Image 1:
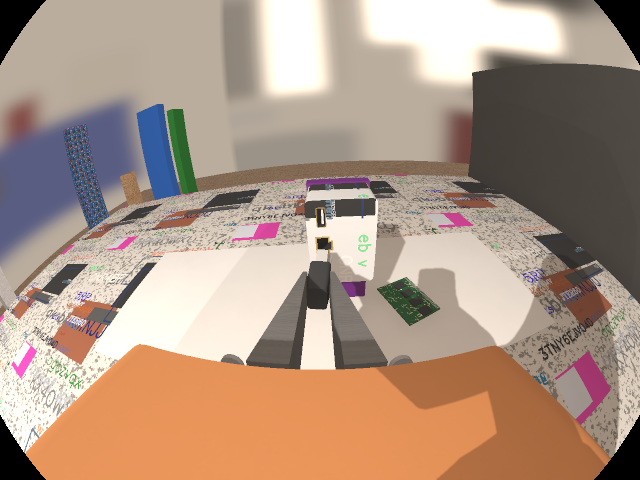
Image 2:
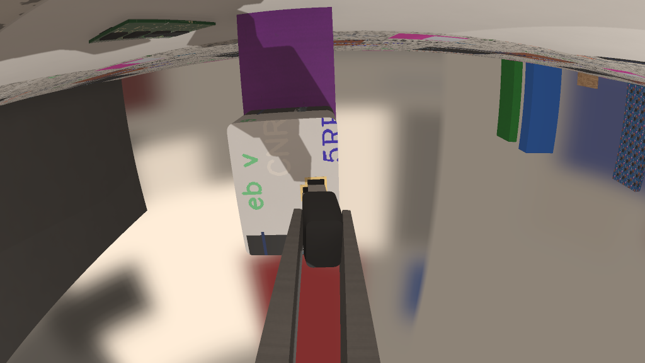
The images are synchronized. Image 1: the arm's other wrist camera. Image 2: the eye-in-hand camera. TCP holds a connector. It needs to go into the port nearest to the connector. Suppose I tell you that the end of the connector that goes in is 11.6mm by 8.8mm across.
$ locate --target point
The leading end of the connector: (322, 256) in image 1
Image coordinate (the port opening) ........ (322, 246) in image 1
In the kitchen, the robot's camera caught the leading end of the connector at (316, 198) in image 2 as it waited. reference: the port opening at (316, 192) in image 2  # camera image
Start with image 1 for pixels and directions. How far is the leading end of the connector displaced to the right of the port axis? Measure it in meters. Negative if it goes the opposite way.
0.0001

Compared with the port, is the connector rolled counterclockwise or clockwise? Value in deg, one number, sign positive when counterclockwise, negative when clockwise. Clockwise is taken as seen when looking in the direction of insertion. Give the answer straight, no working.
-4

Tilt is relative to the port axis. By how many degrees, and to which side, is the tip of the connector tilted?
4° to the right

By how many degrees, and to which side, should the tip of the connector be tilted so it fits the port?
4° to the left

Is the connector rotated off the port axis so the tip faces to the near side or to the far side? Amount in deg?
near side, 3°

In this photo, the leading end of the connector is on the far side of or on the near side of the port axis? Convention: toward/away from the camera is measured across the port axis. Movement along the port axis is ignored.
far side

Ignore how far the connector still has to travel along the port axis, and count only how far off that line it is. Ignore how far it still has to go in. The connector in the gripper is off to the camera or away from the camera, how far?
Away from the camera, 1.9 mm.
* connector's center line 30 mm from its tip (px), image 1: (318, 290)
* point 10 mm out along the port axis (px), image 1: (322, 254)
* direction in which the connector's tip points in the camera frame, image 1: [0.09, -0.54, 0.84]
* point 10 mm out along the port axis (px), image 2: (316, 202)
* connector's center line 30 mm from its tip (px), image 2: (322, 234)
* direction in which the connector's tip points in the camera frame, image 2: [-0.08, -0.32, 0.94]
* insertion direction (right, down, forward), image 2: [-0.01, -0.37, 0.93]
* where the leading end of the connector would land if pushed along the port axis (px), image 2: (316, 188)
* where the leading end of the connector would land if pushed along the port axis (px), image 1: (323, 248)
